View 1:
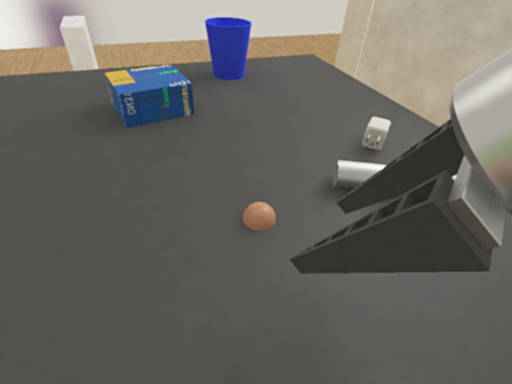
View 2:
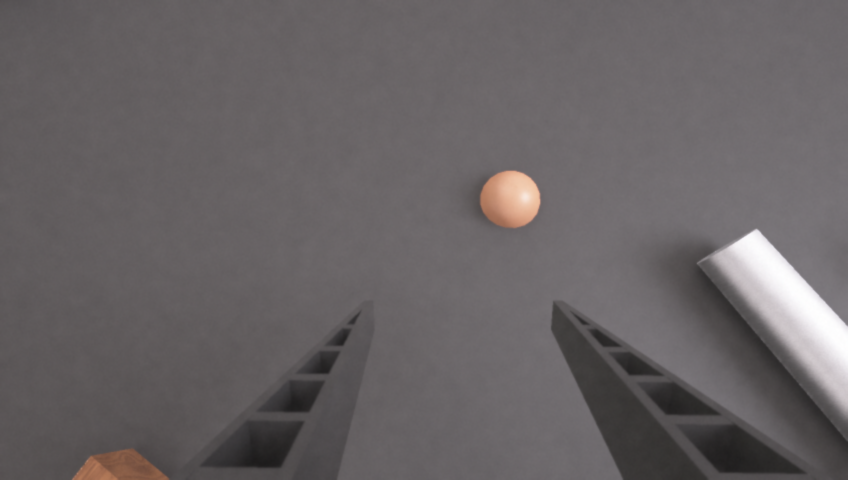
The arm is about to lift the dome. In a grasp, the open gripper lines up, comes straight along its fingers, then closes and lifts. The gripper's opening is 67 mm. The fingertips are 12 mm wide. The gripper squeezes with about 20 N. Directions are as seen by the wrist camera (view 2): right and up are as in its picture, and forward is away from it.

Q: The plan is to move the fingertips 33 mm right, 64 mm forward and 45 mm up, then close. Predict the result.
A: It slips out of the fingers as they lift.

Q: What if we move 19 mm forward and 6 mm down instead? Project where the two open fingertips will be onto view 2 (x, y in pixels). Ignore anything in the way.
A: (379, 321) and (538, 321)

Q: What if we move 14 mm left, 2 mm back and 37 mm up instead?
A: (337, 217) and (516, 216)

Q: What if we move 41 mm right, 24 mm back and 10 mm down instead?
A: (494, 358) and (705, 358)

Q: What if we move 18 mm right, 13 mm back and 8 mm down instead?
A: (422, 344) and (616, 345)
